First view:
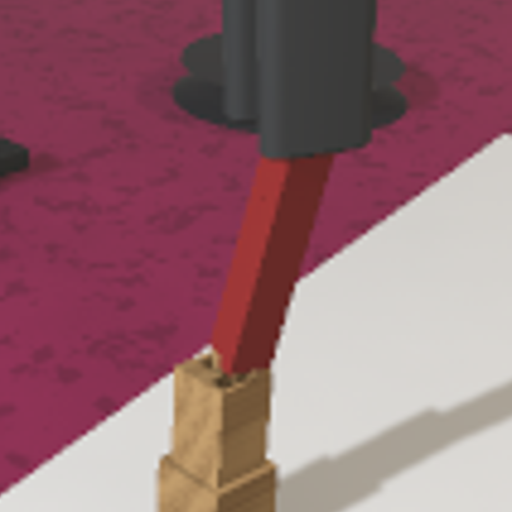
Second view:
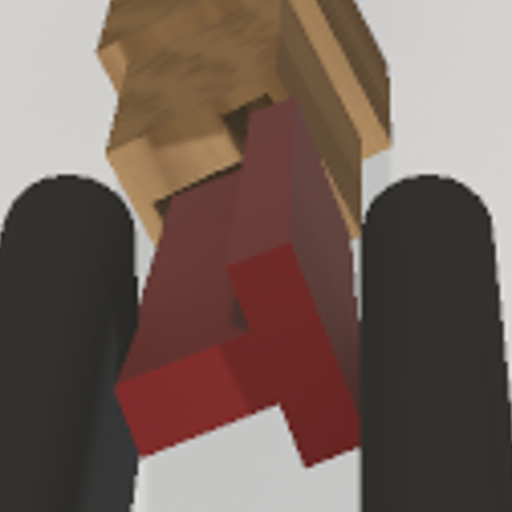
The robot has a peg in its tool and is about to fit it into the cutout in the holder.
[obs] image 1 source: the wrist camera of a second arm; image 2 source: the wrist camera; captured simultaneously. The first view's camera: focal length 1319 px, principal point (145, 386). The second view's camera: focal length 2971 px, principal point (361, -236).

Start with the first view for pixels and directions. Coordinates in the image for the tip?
(233, 358)

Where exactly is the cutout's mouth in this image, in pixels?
(224, 369)

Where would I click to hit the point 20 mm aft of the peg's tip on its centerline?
(257, 272)

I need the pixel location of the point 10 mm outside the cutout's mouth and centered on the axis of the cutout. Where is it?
(226, 327)

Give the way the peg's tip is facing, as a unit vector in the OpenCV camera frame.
[-0.21, 0.85, 0.48]

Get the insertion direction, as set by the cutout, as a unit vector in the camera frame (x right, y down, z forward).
[-0.02, 0.85, 0.52]

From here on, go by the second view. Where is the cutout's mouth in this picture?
(233, 195)

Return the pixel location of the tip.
(252, 194)

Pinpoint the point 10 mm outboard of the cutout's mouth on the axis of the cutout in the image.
(228, 241)

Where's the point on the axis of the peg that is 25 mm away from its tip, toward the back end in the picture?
(245, 249)

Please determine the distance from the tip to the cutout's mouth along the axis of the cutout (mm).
3.4

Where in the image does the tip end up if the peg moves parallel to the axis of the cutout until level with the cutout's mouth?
(254, 179)

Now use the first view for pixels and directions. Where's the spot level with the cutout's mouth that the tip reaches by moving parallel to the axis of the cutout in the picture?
(232, 372)

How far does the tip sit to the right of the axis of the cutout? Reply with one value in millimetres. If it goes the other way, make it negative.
1.7

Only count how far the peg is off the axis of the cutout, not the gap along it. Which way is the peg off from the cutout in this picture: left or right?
right

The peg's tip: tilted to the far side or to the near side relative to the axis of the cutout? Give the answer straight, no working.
Near side

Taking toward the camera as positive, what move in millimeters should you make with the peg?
-1.1 mm

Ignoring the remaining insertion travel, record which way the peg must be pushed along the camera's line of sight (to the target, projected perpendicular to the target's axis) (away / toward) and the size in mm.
Away, 1.1 mm

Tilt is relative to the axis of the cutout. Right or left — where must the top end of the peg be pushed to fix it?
It must be pushed to the left.

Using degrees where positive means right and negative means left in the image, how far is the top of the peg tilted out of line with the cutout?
11°

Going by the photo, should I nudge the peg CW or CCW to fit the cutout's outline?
Nudge it 5° CCW.

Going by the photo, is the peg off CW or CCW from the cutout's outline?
It's off 5° CW.

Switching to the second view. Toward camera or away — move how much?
1.4 mm away from the camera.

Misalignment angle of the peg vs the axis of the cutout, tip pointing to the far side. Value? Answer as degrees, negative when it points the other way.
11

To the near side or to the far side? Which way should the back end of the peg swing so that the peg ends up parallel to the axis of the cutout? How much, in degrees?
11° to the far side
